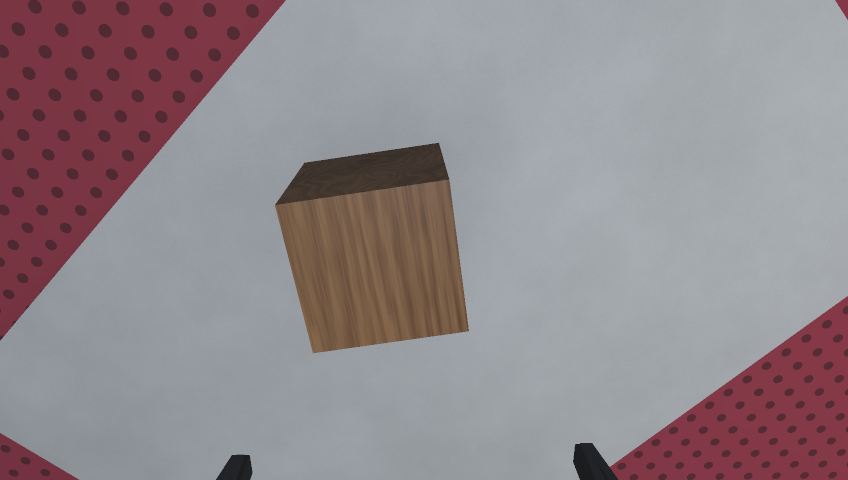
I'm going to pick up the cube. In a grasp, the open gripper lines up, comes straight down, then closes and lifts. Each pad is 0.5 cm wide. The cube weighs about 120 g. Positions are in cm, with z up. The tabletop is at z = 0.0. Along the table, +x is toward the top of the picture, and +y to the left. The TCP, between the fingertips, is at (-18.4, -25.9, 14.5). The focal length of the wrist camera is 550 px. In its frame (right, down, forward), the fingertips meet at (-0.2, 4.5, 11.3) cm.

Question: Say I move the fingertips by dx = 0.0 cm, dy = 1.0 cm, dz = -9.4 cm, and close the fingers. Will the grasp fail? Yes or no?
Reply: No

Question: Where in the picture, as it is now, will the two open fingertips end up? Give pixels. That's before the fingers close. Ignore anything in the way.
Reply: (289, 268) and (471, 264)
